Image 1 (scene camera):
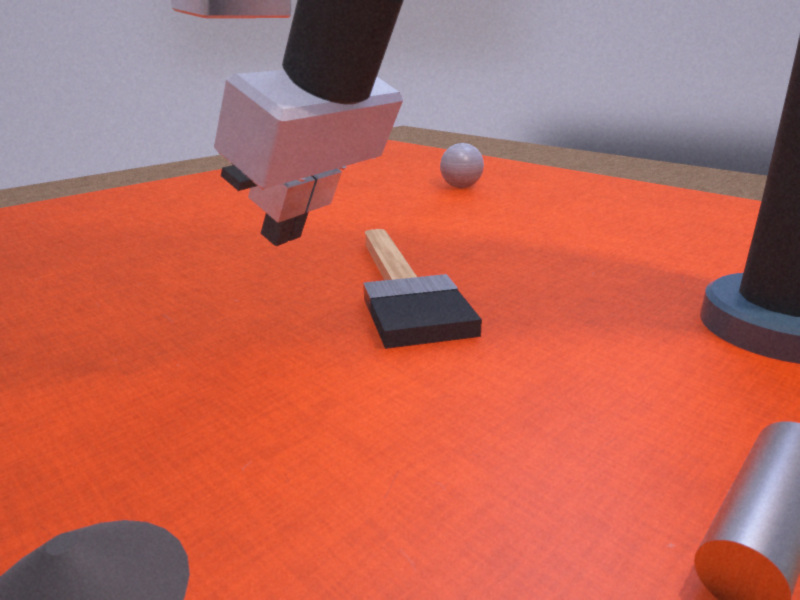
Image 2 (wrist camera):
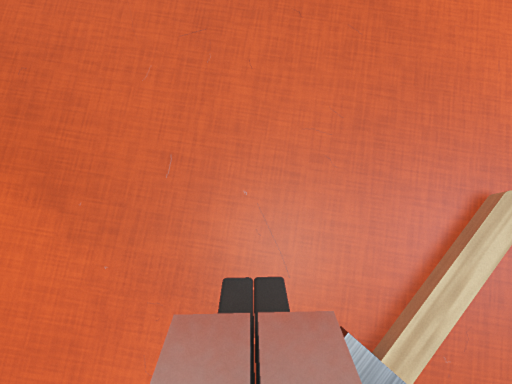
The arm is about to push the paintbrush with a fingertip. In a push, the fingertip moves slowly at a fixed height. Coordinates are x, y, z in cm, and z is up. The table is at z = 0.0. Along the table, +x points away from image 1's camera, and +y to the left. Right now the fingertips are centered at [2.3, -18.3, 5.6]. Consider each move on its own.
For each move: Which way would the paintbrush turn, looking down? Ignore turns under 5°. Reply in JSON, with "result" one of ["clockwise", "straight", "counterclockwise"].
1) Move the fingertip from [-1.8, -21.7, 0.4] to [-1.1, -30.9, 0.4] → {"result": "counterclockwise"}
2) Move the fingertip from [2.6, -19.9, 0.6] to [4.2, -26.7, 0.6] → {"result": "counterclockwise"}
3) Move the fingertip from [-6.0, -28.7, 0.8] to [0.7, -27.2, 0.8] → {"result": "straight"}
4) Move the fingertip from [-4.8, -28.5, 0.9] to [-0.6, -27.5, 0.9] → {"result": "straight"}
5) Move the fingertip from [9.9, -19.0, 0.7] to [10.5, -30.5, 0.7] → {"result": "clockwise"}
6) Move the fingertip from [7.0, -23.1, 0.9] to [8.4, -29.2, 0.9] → {"result": "clockwise"}
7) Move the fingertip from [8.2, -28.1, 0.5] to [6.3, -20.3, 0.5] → {"result": "counterclockwise"}
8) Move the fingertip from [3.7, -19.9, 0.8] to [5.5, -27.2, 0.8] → {"result": "straight"}
